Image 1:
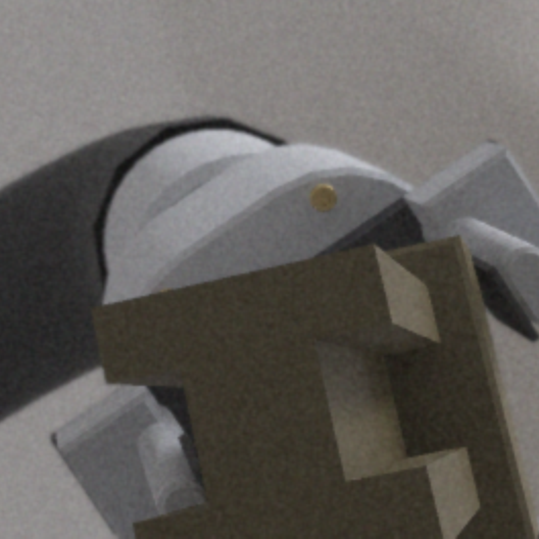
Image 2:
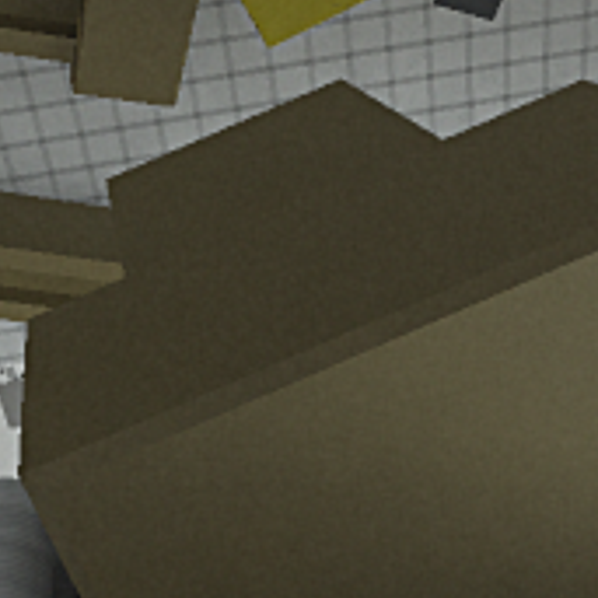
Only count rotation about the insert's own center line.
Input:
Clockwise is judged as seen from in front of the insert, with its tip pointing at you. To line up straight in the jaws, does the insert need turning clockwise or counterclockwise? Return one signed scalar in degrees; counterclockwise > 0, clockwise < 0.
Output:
22
